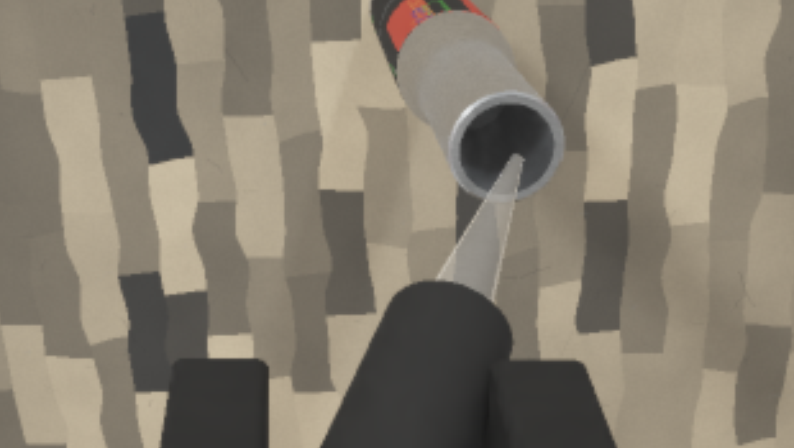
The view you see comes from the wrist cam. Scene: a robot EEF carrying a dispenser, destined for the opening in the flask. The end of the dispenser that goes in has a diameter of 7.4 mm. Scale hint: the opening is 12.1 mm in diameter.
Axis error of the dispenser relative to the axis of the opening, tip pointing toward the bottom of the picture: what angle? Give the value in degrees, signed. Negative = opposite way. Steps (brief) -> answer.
Tip at (517, 159)
30 mm back along its center line: (454, 315)
If it were straight, that would be at (578, 251)
The difference has a component of 78.6 px toward the bottom of the picture
At about 9.42 px/mm, that's 78.6 / 9.42 = 8.3 mm
Its back end leans asin(8.3 / 30) = 16° that way, so its tip points toward the top of the picture
So: -16

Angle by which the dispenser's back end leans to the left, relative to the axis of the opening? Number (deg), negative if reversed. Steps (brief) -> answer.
Tip at (517, 159)
30 mm back along its center line: (454, 315)
If it were straight, that would be at (578, 251)
The difference has a component of 110.7 px to the left
At about 10.26 px/mm, that's 110.7 / 10.26 = 10.8 mm
Its back end leans asin(10.8 / 30) = 21° that way, so its tip points to the right
So: 21

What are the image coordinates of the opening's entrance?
(506, 149)

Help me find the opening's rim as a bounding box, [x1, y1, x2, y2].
[459, 103, 554, 194]

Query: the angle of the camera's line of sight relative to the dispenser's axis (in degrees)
34

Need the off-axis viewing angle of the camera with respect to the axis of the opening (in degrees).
20

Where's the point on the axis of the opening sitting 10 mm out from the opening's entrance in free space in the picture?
(522, 173)

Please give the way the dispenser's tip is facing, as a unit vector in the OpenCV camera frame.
[0.37, -0.60, 0.71]

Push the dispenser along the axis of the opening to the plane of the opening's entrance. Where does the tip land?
(505, 141)
